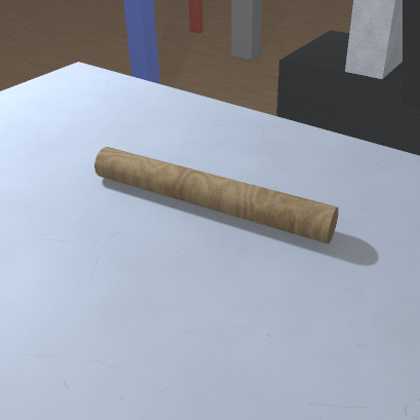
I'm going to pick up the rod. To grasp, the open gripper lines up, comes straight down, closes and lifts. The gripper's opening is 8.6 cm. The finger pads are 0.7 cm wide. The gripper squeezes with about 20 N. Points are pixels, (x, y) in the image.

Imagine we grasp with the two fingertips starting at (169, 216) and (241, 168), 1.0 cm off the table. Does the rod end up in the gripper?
Yes
